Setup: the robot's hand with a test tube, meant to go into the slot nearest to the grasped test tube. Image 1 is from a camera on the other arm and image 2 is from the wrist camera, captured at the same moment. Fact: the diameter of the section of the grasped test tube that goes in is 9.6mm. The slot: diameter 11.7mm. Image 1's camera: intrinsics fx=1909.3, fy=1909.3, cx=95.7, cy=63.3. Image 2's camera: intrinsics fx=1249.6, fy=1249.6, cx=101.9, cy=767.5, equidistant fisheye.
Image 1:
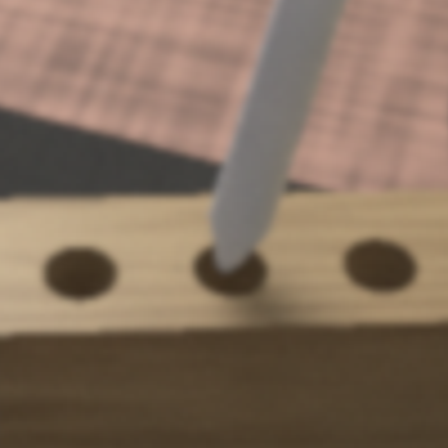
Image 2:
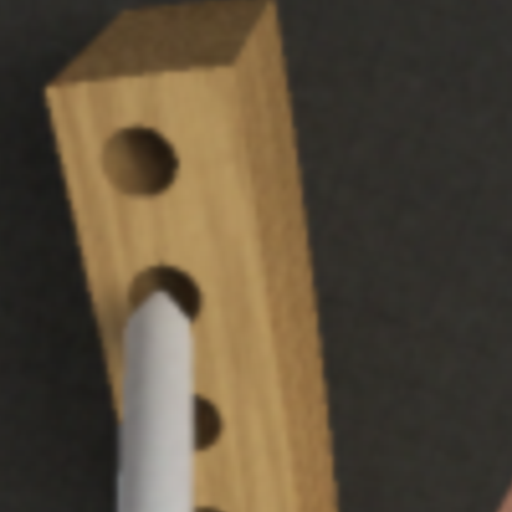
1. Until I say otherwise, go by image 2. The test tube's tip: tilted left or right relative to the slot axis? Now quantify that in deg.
Left, 13°
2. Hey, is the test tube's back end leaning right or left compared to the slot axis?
Right
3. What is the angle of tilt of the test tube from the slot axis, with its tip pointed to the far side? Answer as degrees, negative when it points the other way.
-7
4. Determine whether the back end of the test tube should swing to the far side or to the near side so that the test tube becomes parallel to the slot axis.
Near side
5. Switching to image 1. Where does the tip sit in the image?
(225, 265)
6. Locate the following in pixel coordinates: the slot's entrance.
(230, 269)
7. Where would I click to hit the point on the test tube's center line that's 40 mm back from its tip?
(296, 46)
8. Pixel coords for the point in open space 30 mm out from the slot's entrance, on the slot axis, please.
(241, 123)
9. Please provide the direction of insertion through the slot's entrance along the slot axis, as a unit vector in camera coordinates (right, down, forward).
[-0.01, 0.76, 0.65]
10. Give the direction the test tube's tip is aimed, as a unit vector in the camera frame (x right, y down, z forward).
[-0.22, 0.83, 0.52]
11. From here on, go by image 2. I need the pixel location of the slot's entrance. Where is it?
(165, 298)
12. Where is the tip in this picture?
(159, 297)
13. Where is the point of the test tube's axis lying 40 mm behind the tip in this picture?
(155, 475)
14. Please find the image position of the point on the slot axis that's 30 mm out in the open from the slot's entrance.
(125, 390)
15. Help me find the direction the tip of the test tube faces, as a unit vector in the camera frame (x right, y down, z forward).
[0.05, -0.85, 0.53]
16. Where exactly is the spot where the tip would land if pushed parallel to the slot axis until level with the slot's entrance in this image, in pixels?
(160, 293)
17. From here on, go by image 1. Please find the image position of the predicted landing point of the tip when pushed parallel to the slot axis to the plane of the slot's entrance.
(224, 272)
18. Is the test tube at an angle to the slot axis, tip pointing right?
No
